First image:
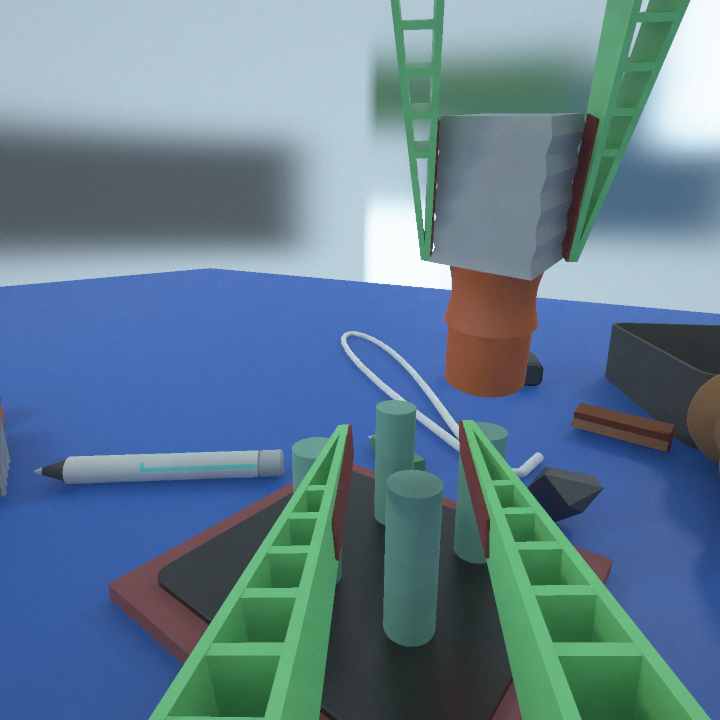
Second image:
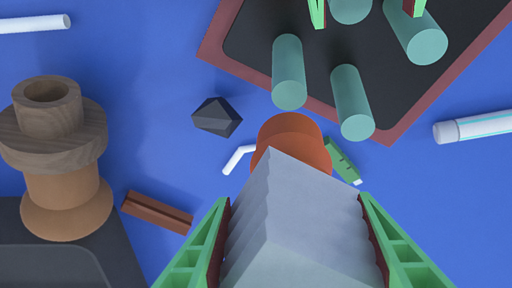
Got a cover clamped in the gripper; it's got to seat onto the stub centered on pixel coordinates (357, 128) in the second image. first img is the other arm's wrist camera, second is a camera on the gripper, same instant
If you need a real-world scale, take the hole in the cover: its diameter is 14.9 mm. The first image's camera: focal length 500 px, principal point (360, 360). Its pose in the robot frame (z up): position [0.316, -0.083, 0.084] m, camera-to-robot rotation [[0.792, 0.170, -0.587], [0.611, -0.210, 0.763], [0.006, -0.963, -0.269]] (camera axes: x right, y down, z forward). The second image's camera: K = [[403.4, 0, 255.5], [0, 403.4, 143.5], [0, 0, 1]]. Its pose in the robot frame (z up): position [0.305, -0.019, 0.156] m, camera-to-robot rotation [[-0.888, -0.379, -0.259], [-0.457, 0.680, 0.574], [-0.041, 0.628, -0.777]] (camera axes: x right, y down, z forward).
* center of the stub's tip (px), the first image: (396, 407)
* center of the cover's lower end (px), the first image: (483, 377)
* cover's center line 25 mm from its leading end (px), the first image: (491, 304)
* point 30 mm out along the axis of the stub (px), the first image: (398, 321)
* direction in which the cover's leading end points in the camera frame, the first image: [0.02, 0.89, 0.46]
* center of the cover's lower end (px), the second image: (289, 141)
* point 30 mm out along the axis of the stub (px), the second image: (371, 179)
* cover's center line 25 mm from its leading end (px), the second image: (291, 176)
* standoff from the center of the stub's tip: 13.2 mm
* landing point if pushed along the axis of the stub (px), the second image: (288, 121)
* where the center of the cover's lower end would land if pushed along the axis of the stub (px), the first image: (481, 415)

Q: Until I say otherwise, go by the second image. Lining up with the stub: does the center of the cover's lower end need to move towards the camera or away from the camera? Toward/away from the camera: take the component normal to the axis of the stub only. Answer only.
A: away

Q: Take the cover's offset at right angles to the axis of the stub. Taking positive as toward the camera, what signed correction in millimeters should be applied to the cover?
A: -8.6 mm

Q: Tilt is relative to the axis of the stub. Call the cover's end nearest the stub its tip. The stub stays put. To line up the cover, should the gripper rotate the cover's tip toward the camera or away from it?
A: Rotate the tip 11.6° toward the camera.

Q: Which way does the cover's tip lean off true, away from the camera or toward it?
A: Away

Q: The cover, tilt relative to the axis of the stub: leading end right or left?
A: left

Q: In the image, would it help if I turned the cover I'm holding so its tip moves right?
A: Yes
